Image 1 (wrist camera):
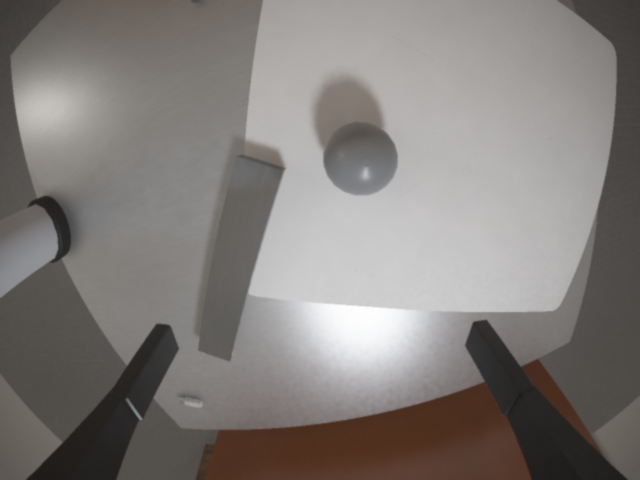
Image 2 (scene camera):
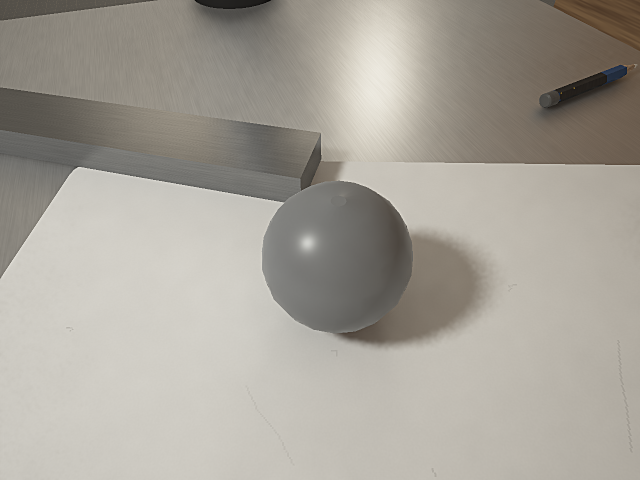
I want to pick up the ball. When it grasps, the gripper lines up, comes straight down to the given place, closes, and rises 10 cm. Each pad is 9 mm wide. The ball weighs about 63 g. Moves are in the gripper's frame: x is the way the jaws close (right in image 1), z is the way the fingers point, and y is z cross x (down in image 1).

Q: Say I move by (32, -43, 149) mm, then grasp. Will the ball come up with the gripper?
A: Yes

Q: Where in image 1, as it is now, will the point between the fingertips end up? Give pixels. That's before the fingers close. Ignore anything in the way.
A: (362, 155)

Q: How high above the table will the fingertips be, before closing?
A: 36 mm

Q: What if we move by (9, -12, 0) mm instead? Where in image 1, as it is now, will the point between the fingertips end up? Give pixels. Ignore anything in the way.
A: (352, 314)

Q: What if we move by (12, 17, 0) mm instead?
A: (357, 377)

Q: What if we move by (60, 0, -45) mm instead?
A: (555, 430)

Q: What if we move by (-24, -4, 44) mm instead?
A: (266, 268)
